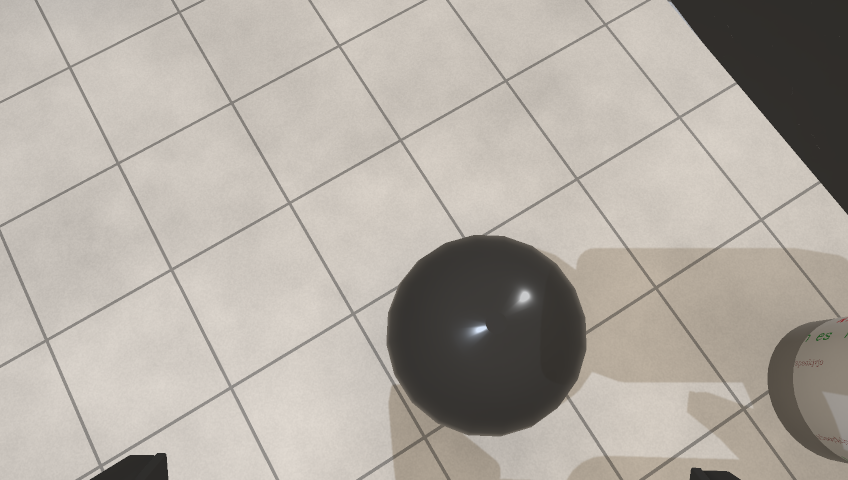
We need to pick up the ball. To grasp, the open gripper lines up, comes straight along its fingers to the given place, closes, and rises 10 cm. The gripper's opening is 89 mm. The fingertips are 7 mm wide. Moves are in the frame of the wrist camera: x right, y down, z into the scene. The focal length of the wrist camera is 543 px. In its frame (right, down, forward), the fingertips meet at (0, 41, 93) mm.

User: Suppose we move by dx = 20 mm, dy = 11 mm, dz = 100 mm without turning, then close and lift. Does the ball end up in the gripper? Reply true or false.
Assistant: false
